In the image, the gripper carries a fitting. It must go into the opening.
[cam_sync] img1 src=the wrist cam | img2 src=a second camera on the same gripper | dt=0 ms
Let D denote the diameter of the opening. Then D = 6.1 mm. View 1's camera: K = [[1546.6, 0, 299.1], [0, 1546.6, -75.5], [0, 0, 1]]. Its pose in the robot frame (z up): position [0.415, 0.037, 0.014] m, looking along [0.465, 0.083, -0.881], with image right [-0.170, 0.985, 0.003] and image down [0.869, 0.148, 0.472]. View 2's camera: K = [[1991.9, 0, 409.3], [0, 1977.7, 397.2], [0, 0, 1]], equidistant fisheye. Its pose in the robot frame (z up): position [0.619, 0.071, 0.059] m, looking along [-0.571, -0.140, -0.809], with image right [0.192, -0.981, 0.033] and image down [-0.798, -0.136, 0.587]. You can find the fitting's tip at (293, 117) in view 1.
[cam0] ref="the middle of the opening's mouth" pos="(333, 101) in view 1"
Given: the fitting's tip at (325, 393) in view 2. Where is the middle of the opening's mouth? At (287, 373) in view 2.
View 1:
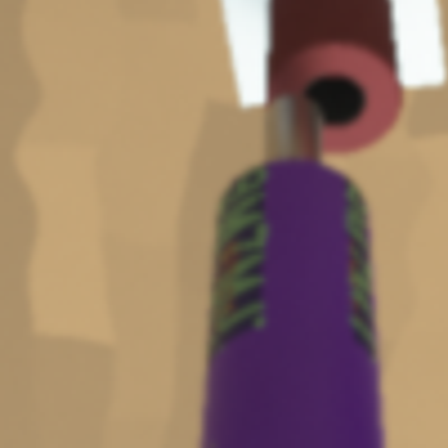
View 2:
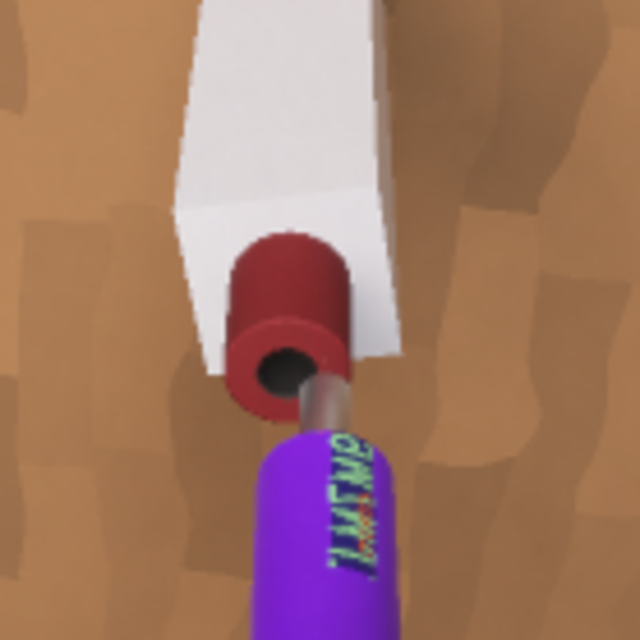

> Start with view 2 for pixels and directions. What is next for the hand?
Shift the fitting 4 mm left. Then slide it straight in.
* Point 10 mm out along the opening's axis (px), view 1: (336, 163)
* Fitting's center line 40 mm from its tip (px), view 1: (292, 436)
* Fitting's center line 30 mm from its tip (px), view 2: (325, 583)
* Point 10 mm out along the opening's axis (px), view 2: (285, 430)
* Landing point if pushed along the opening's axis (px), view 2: (325, 375)
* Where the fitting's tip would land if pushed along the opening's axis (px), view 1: (293, 98)
